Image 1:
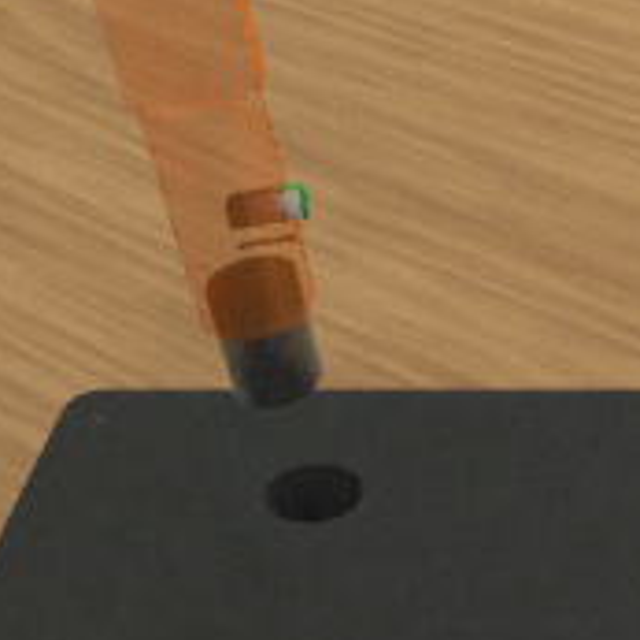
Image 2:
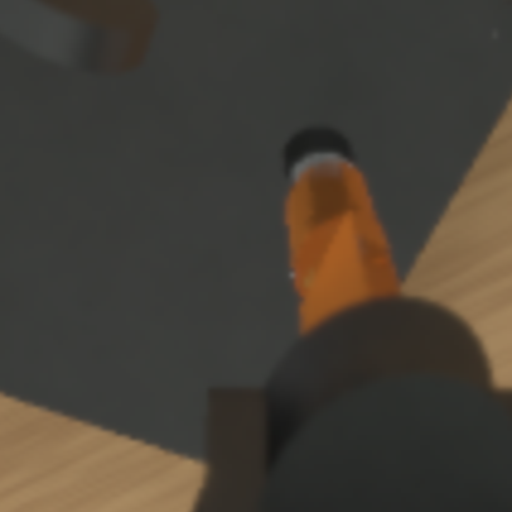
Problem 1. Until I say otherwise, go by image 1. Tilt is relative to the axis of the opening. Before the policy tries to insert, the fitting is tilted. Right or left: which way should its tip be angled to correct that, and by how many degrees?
Left, 9.8 degrees

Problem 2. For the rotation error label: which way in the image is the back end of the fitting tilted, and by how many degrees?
Left, 9.8°

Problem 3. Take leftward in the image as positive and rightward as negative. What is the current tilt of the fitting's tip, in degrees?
-9.8°

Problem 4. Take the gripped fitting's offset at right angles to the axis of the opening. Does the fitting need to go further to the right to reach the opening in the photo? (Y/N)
Y

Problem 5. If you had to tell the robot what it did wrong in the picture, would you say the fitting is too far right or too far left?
I'd say it's too far left.

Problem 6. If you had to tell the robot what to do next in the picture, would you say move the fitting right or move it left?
I'd say move it right.

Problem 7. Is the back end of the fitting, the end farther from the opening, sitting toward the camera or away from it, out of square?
Toward the camera
